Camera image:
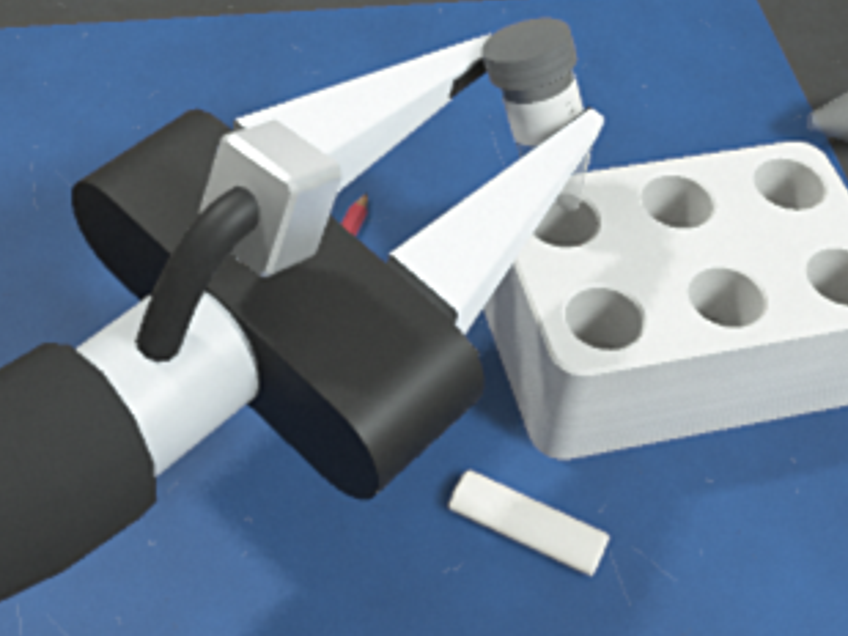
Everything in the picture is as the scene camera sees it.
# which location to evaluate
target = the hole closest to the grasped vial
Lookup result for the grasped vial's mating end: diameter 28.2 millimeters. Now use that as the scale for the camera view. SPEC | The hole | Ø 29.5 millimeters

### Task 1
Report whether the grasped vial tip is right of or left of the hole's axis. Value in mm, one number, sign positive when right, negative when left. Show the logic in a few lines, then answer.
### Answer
Tip at (570, 205), hole at (561, 217)
Gap along the axis ≈ 9.8 mm
Pushed straight in, it lands at (567, 222)
Its miss has a component of 6.4 px right
Scale that way ≈ 2.52 px/mm
Offset = 6.4 / 2.52 = 2.5 mm
Final answer: 2.5
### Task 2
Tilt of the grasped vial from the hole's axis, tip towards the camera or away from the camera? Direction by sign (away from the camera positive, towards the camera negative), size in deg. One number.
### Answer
-13
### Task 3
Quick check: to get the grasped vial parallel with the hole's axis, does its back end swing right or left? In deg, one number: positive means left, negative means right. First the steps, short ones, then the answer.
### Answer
Tip at (570, 205)
50 mm back along its center line: (541, 97)
If it were straight, that would be at (589, 116)
The difference has a component of 52.2 px left
At about 2.68 px/mm, that's 52.2 / 2.68 = 19.5 mm
Its back end leans asin(19.5 / 50) = 23° that way, so its tip points right
Final answer: -23
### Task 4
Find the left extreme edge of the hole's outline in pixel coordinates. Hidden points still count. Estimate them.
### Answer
(525, 209)
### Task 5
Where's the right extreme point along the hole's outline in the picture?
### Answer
(597, 225)
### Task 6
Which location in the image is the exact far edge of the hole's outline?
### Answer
(567, 191)
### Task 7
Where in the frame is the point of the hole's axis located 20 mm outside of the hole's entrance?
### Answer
(568, 183)
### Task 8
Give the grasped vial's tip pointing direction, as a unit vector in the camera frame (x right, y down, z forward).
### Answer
[0.28, 0.85, 0.45]
